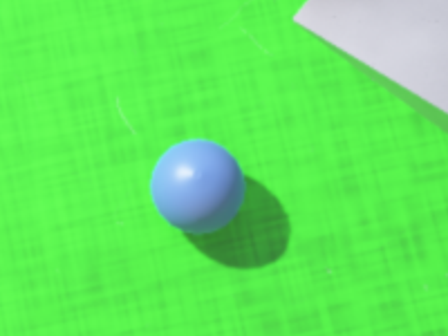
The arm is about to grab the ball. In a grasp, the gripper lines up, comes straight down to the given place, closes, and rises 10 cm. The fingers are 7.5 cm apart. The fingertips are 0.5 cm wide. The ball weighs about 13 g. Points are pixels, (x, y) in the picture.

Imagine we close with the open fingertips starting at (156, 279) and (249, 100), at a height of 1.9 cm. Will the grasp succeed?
Yes
